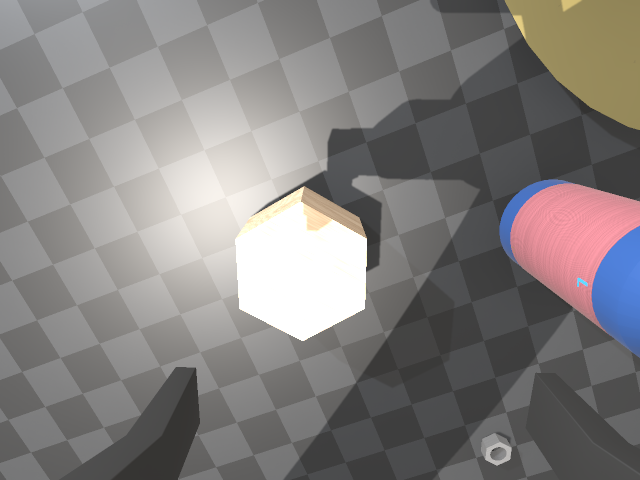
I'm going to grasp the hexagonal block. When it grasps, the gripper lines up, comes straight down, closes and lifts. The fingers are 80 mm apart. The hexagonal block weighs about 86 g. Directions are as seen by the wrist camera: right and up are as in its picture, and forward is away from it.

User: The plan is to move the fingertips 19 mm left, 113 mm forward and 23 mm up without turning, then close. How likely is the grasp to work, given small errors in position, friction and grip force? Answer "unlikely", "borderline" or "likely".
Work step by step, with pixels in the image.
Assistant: Open fingertips: [223, 269] and [383, 271]
Their height above the table: 35 mm
Way in: clear.
The fingers overlap it by 9 mm from their tips.
Width at the pads: 61 mm
Once gripped, the pads press on it head-on.
Weight: about 86 g
Center of mass: [303, 259], 2 mm horizontally from the middle of where it's gripped
The pads can hold that.
Answer: likely
